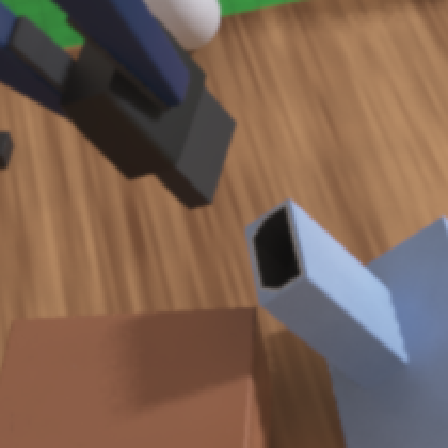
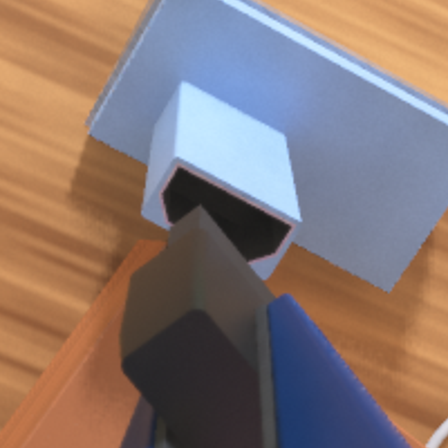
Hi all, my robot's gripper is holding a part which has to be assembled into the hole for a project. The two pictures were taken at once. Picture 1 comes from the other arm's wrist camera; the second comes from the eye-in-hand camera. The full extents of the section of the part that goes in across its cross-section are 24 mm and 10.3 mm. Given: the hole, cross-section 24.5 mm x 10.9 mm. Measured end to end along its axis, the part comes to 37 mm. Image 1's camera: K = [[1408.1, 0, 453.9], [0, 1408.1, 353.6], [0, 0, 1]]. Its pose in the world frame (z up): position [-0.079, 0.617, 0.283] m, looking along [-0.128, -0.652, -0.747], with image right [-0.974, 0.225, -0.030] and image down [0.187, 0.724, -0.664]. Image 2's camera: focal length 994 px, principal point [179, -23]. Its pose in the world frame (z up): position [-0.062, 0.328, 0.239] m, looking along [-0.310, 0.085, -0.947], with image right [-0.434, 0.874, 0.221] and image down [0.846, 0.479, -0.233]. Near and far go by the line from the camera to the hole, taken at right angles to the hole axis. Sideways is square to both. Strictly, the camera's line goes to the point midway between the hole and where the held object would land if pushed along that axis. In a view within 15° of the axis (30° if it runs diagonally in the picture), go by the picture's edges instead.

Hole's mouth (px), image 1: [275, 251]
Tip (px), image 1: [206, 168]
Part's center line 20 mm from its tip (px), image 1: [151, 108]
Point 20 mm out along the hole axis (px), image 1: [221, 204]
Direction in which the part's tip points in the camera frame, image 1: [0.47, 0.54, 0.70]
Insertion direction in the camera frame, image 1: [0.52, 0.48, 0.71]
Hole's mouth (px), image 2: [221, 219]
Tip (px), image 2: [221, 279]
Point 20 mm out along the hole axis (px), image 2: [222, 274]
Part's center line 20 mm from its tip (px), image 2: [222, 343]
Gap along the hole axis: 29 mm
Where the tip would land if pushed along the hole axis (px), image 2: [219, 199]
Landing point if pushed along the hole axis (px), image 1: [284, 237]

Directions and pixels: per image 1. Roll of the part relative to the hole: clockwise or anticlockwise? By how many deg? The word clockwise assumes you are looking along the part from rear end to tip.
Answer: 22 degrees clockwise

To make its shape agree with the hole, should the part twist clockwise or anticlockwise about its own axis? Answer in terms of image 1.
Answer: Anticlockwise

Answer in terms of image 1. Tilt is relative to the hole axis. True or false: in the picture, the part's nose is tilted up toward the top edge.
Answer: False

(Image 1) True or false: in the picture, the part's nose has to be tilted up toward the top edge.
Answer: True

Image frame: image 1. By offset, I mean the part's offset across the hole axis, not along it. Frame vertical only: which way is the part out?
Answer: Toward the top

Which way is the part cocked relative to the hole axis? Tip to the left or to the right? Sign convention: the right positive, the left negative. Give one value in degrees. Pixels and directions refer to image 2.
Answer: 0
